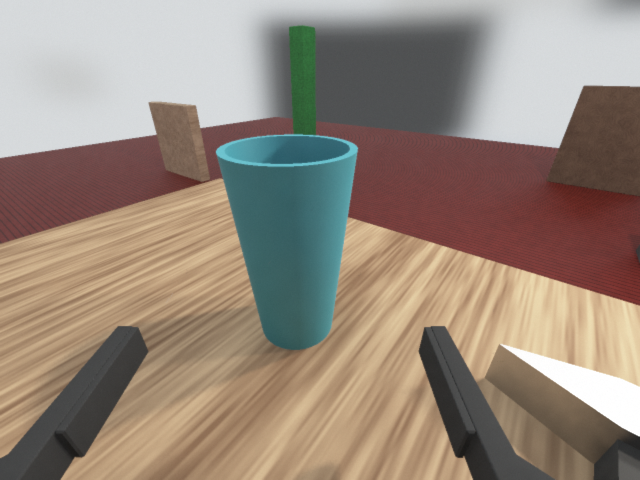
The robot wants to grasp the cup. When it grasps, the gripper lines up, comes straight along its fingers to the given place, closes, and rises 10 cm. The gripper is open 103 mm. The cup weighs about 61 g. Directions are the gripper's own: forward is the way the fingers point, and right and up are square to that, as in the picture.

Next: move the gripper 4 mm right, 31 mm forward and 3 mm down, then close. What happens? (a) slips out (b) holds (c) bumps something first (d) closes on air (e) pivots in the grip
d
